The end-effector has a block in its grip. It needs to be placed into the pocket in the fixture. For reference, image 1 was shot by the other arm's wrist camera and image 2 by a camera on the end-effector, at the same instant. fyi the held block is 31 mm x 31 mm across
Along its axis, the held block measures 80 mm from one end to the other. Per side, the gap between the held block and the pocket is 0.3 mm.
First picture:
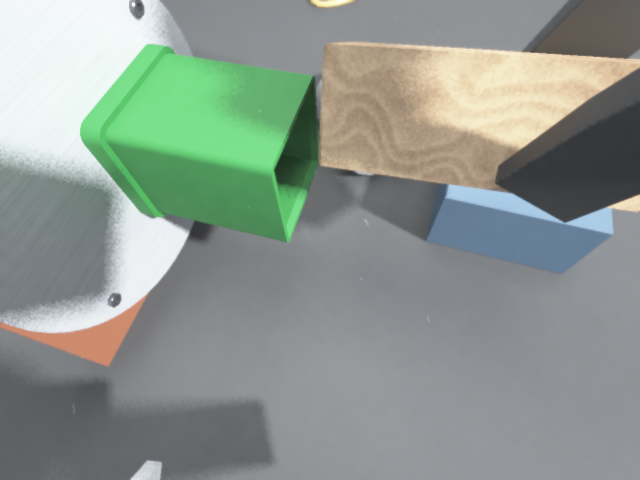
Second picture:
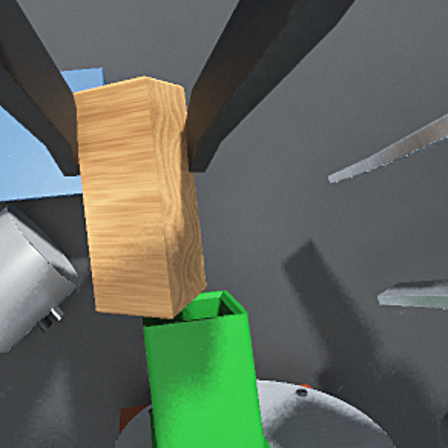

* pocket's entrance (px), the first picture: (300, 164)
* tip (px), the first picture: (335, 100)
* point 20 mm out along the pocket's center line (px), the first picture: (361, 176)
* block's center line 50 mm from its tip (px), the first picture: (513, 118)
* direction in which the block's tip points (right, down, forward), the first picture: [-0.95, -0.19, 0.24]
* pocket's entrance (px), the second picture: (189, 306)
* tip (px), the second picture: (153, 301)
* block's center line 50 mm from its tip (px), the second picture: (138, 169)
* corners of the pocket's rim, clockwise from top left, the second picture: (149, 301), (219, 292), (236, 312), (152, 322)
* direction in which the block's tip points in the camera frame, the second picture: [0.11, 0.99, 0.01]
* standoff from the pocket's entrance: 8 mm
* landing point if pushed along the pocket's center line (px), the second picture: (156, 321)
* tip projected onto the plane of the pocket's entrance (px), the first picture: (310, 96)
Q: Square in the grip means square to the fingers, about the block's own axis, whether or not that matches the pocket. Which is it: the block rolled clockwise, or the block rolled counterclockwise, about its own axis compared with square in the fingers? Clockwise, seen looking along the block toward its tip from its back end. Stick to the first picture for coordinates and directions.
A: clockwise
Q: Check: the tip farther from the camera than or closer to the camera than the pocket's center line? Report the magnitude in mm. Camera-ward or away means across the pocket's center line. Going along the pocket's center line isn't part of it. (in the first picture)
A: 0 mm
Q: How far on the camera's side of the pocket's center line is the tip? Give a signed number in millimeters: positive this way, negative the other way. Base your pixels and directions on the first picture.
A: 0
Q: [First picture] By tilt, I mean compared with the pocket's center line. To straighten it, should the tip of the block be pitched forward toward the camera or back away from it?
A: The tip should be pitched forward toward the camera.
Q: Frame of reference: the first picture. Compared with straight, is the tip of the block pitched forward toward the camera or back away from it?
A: The tip is pitched back away from the camera.
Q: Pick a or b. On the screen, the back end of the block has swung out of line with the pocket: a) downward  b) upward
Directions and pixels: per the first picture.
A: b
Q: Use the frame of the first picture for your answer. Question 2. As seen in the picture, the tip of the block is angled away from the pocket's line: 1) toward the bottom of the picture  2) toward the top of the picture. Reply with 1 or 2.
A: 1
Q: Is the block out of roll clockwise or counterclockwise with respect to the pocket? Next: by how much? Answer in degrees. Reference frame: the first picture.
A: clockwise, 31°
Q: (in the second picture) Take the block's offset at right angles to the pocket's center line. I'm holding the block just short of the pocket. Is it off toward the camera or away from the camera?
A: It's off toward the camera.
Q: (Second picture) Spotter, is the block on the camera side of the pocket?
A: Yes
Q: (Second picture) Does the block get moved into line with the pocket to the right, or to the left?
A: right
